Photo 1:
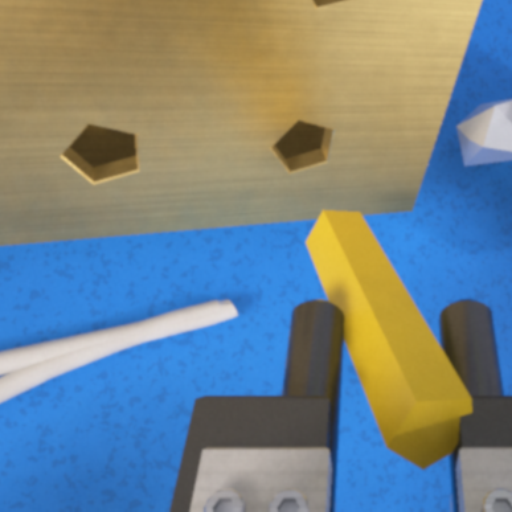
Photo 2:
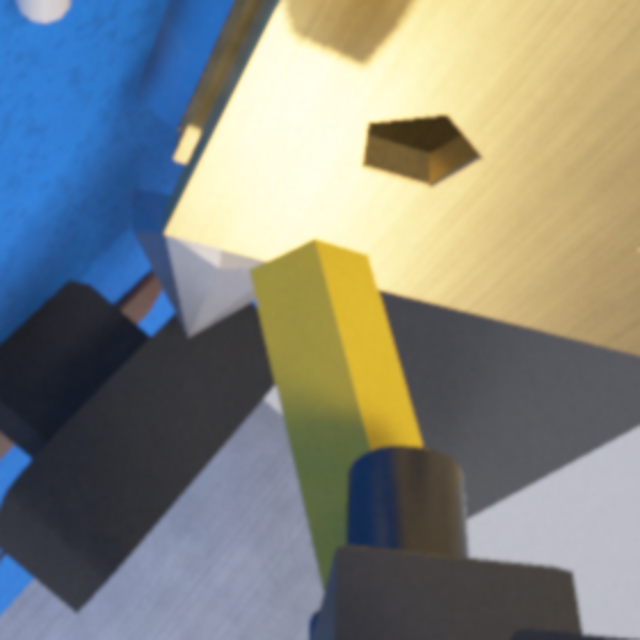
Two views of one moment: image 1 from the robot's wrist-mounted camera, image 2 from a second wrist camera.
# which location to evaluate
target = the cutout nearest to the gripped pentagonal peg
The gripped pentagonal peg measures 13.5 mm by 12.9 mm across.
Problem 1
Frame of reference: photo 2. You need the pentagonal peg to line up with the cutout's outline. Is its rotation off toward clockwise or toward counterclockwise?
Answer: It's off toward counterclockwise.
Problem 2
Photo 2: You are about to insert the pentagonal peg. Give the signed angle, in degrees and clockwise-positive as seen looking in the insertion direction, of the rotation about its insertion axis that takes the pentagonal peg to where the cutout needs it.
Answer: +13°
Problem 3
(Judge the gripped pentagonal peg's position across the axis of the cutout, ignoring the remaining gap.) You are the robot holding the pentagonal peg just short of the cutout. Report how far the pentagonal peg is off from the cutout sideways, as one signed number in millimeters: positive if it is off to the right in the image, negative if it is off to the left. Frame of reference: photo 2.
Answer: -11.8 mm
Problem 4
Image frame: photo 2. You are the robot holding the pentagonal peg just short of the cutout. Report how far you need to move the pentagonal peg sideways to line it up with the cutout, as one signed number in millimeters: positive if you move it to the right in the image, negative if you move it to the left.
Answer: +11.8 mm
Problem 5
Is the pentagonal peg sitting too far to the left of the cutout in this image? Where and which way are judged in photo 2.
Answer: Yes
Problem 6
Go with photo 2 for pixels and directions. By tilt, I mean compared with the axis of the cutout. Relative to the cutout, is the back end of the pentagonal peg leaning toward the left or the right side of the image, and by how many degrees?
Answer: Toward the right side, 17 degrees
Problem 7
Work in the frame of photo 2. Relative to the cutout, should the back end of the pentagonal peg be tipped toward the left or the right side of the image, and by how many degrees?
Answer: Toward the left side, 17 degrees
